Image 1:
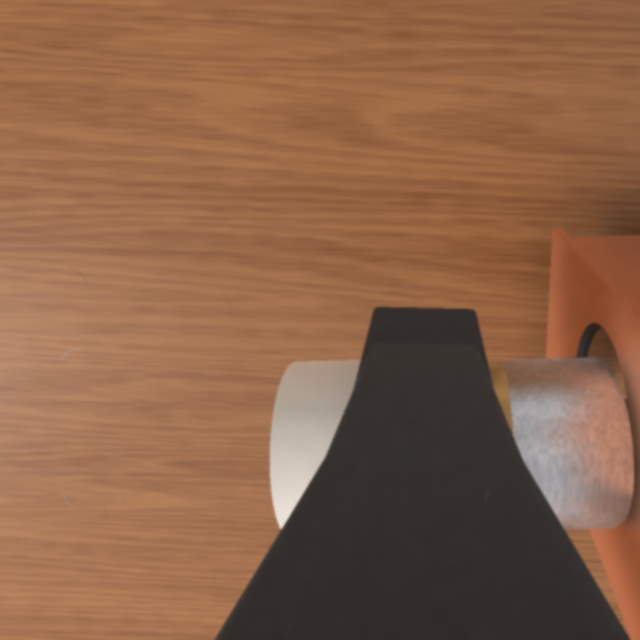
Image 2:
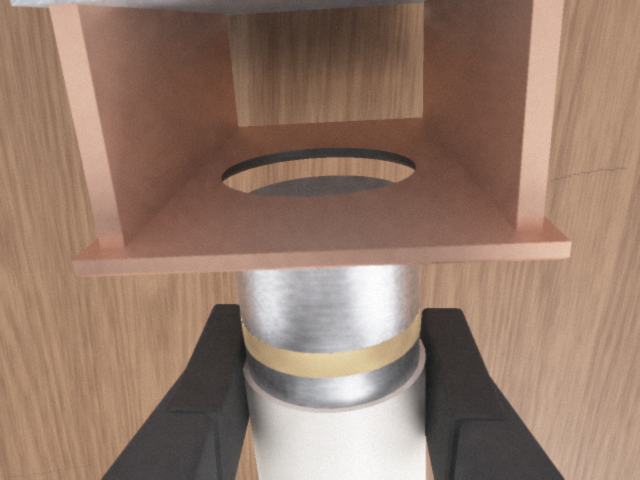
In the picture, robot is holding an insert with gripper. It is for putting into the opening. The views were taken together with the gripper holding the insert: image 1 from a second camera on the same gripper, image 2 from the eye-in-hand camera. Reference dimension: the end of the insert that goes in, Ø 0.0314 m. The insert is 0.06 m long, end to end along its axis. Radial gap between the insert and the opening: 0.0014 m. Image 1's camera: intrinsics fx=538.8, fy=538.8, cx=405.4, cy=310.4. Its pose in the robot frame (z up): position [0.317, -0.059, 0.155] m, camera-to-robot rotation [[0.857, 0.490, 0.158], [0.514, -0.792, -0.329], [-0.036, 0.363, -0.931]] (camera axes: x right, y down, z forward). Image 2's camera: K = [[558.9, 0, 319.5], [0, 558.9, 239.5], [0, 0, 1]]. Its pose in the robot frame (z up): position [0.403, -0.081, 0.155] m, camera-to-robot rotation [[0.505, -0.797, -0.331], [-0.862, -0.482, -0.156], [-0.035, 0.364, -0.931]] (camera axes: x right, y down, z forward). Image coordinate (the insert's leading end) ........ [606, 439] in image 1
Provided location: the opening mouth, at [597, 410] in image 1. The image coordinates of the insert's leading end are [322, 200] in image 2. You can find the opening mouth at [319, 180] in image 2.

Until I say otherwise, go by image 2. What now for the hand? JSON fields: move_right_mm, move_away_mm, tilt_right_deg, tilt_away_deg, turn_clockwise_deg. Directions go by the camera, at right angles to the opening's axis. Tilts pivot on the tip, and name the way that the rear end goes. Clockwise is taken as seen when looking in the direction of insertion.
{"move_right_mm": -0.3, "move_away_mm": 9.0, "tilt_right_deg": -1, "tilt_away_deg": -1, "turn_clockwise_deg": 0}
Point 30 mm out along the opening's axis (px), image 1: [450, 413]
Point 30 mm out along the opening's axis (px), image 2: [327, 327]
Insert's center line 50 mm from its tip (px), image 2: [339, 440]
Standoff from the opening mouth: 1 mm
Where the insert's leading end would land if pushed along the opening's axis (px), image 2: [321, 195]
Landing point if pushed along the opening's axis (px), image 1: [611, 439]
